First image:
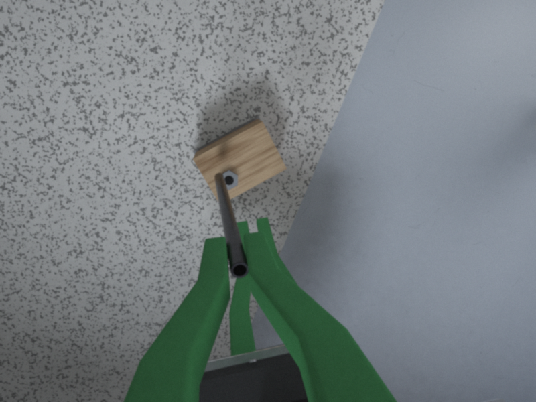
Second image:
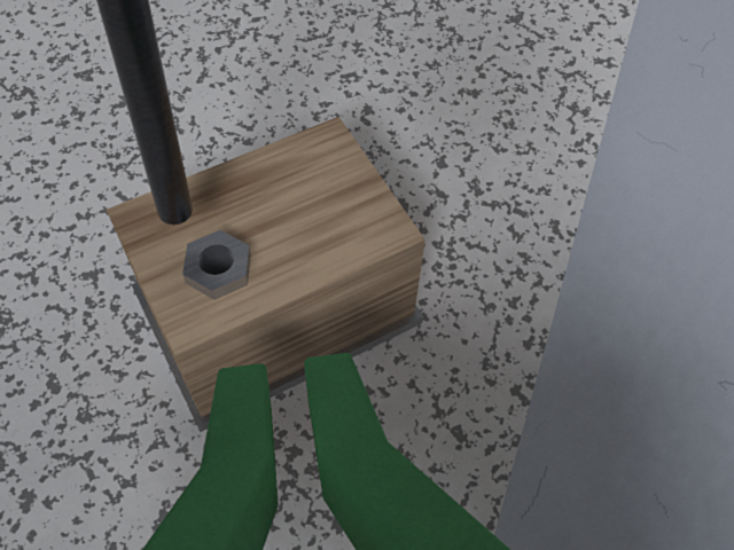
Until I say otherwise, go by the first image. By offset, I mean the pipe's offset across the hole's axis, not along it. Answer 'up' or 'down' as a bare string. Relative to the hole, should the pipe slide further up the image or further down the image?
down
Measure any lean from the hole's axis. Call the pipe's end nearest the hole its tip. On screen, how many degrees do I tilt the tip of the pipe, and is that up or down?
4°, down
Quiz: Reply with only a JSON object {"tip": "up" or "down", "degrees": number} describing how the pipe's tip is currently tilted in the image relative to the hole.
{"tip": "up", "degrees": 4}
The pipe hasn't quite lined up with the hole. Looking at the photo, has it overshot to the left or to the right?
It has overshot to the left.
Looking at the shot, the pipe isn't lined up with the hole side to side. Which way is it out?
Left
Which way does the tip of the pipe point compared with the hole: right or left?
Left
